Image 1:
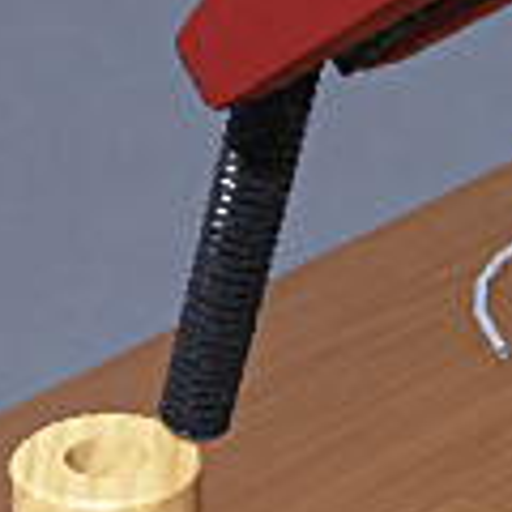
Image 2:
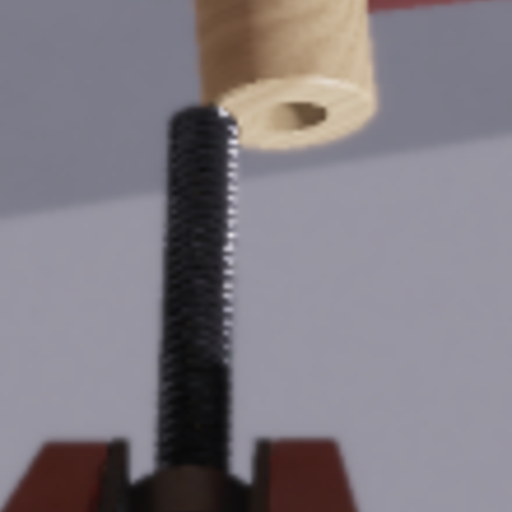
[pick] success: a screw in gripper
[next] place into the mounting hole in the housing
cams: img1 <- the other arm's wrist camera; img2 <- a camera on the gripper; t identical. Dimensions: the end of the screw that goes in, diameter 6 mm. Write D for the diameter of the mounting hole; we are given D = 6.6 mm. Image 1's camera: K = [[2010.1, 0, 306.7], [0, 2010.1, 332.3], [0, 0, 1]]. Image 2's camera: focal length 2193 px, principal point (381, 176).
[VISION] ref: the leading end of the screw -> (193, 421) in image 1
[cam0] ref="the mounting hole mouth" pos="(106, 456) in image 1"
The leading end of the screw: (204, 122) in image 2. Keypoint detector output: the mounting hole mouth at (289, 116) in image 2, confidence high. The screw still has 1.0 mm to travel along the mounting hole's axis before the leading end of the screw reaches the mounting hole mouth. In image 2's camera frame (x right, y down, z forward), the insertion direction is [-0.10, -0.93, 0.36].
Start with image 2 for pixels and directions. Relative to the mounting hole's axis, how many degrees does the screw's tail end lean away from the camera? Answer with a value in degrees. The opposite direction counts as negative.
-13
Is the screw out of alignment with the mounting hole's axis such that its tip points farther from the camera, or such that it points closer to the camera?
Farther
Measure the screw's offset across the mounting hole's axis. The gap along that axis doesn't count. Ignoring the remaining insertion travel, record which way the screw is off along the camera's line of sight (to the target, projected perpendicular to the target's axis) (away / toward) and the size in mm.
Toward, 3 mm
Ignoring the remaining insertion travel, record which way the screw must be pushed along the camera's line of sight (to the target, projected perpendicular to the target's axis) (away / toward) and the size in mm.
Away, 3 mm
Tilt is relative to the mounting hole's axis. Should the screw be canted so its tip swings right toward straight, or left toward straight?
Left
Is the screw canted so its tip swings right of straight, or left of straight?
Right
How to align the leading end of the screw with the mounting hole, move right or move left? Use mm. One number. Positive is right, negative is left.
7
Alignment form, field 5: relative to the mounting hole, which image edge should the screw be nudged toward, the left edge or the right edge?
Right edge
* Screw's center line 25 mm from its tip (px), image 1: (263, 139)
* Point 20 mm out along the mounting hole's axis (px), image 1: (98, 216)
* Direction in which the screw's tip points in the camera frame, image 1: [-0.23, 0.84, 0.48]
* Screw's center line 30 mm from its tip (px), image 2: (193, 448)
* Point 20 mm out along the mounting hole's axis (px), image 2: (309, 343)
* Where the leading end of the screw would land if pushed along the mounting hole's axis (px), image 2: (203, 111)
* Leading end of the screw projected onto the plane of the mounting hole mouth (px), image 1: (193, 432)
